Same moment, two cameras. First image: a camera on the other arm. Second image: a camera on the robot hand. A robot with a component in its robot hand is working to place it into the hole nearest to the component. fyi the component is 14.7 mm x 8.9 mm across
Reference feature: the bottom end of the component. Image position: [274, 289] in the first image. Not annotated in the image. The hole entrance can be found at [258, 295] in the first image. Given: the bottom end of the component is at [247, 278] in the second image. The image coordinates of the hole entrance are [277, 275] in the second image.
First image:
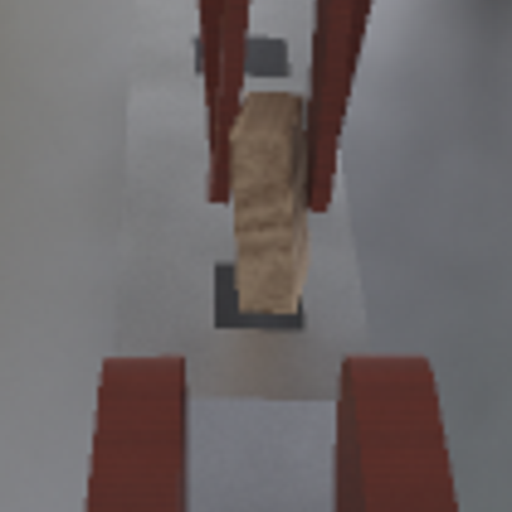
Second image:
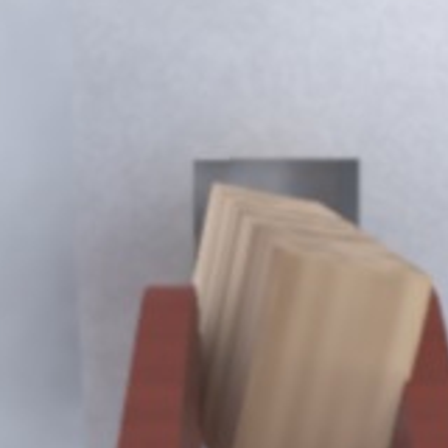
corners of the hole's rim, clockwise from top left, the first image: [213, 262], [298, 264], [305, 330], [215, 328]
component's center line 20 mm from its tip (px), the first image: [270, 181]
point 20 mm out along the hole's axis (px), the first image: [264, 187]
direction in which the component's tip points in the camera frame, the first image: [0.06, 0.86, 0.51]
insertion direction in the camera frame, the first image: [-0.03, 0.86, 0.52]
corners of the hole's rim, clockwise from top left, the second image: [192, 159], [360, 157], [357, 385], [196, 389]
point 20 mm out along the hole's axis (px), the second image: [301, 333]
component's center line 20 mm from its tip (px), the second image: [290, 339]
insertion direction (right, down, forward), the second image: [-0.04, -0.14, 0.99]
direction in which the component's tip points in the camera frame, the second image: [-0.12, -0.14, 0.98]
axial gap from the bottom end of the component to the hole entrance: 1.2 mm
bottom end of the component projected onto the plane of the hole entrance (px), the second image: [246, 275]
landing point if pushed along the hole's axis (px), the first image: [274, 295]
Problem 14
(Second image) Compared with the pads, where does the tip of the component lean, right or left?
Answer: left
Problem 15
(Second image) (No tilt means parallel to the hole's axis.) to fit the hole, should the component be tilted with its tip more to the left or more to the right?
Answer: right
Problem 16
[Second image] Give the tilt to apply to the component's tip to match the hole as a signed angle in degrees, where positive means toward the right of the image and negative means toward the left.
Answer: +5°
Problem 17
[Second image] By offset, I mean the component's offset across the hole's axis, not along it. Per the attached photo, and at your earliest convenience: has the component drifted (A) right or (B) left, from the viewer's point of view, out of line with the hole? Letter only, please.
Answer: B
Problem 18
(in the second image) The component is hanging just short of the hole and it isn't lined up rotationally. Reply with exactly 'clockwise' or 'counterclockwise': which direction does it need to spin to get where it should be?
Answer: counterclockwise
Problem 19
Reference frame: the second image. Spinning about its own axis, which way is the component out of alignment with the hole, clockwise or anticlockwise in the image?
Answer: It's out clockwise.
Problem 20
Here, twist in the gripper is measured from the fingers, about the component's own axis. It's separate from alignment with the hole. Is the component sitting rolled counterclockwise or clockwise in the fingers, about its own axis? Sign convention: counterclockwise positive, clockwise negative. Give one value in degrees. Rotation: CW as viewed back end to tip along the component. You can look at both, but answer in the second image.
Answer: -12
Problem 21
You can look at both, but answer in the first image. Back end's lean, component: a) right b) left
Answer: b
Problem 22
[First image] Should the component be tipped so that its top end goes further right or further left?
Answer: right
